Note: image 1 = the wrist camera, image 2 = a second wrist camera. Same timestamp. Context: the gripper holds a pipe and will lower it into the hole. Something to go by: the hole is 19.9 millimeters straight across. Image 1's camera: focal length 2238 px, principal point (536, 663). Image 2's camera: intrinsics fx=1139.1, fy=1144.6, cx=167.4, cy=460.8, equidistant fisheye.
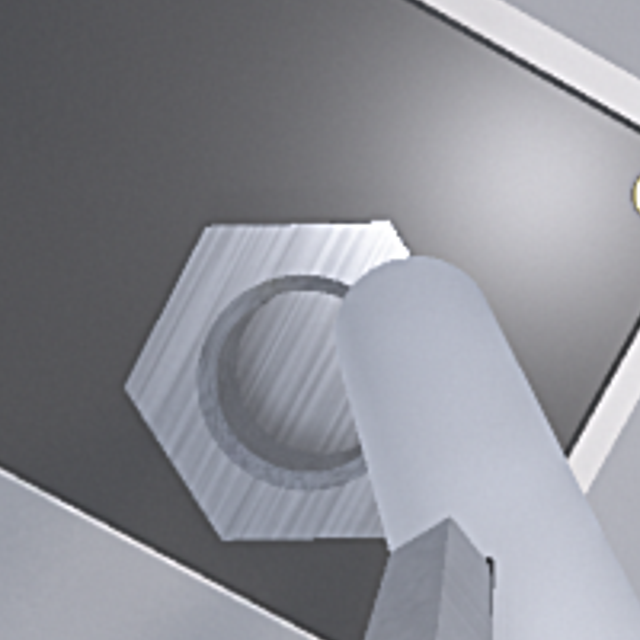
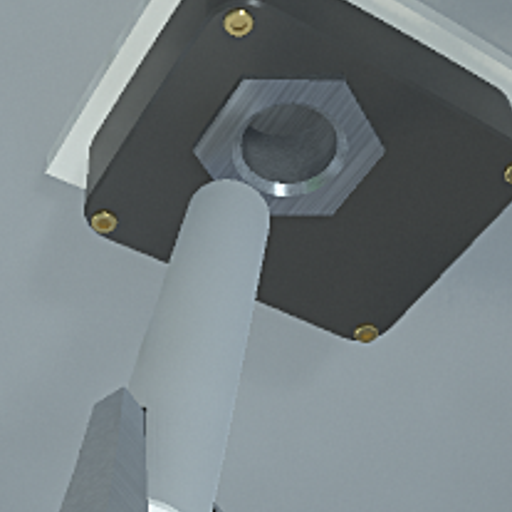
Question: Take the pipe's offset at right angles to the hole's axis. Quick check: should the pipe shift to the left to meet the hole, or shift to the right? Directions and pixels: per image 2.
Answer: It should shift to the right.
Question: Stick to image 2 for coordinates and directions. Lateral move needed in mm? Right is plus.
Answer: 13.5 mm
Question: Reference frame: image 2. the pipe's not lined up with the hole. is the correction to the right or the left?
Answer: to the right
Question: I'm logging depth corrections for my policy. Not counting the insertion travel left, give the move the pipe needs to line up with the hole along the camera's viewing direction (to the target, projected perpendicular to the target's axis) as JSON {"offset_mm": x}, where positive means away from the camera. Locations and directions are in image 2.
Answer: {"offset_mm": -4.5}
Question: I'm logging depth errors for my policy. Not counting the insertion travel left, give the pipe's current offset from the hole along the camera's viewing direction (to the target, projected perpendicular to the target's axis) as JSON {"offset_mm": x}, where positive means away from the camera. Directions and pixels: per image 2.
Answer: {"offset_mm": 4.5}
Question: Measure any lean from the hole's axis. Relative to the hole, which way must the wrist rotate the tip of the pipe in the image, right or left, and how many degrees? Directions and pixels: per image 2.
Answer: Left, 7 degrees
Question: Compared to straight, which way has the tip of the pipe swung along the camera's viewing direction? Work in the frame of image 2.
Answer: Away from the camera
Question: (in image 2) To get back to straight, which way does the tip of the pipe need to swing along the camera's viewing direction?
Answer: Toward the camera
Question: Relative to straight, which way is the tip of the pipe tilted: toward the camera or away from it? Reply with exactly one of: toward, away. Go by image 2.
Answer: away
